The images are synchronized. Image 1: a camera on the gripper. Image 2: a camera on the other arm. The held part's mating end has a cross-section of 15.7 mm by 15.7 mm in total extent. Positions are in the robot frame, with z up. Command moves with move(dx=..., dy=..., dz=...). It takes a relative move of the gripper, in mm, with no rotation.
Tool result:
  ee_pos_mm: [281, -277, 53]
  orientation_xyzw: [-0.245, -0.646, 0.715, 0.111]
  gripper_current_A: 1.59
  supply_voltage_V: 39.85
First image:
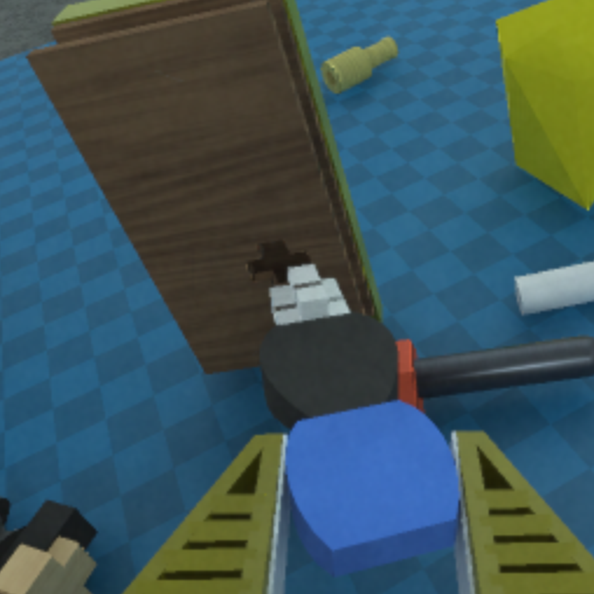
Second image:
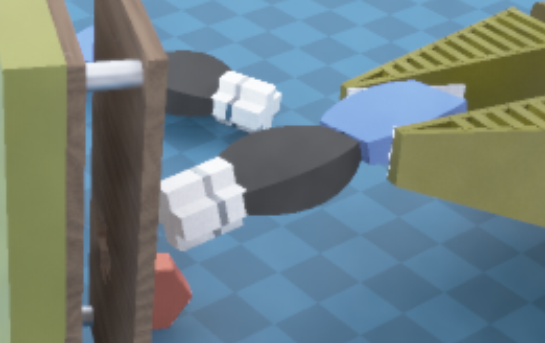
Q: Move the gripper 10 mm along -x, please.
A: move(dx=-10, dy=0, dz=0)
